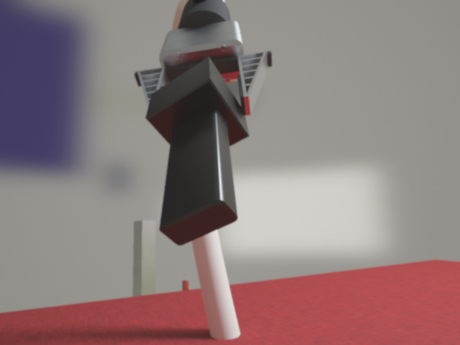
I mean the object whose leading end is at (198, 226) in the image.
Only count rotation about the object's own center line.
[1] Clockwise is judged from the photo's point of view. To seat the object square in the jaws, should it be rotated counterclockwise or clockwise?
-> Clockwise
